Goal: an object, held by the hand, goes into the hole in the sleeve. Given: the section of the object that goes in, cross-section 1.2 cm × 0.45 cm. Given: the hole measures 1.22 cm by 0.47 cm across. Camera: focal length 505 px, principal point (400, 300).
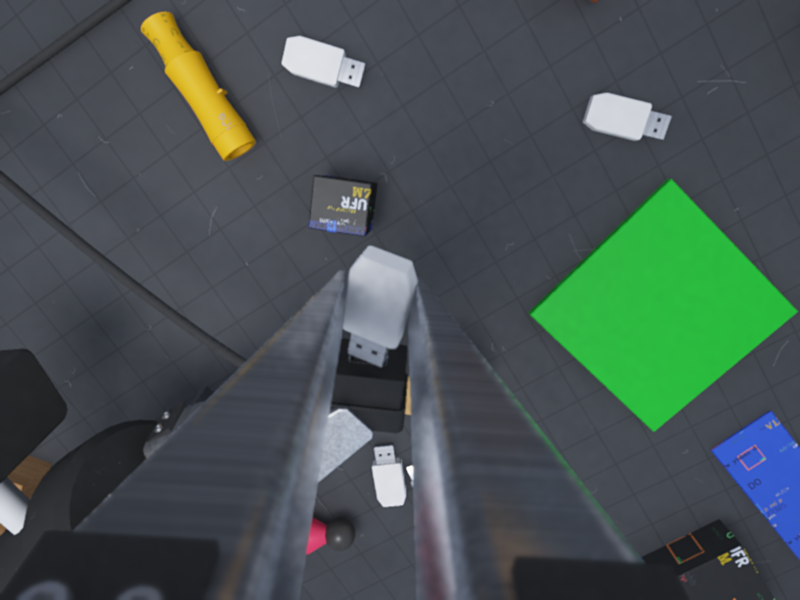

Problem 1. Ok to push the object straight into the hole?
No. Swing the object's tail end 5° left and 10° to the far side, pivoting on its tip. Twist it 15° counterclockwise, as seen from its tail end. Move the object 5.3 mm to the far side. Then guide it straight in.

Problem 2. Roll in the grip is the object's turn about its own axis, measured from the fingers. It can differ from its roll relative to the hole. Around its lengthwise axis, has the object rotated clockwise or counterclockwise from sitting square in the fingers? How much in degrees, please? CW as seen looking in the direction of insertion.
clockwise, 19°

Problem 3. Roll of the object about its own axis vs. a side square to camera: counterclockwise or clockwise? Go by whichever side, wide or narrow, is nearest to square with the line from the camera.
clockwise

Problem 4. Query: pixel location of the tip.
(367, 355)

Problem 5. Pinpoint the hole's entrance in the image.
(368, 358)

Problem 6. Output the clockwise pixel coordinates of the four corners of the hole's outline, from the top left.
(351, 352), (386, 355), (385, 365), (349, 361)

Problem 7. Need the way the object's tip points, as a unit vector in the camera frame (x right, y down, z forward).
[-0.18, 0.70, 0.69]

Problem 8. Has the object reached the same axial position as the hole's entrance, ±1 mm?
no

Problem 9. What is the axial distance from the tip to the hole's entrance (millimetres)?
5.8 mm

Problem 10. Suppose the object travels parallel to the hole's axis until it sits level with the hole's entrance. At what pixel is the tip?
(366, 369)
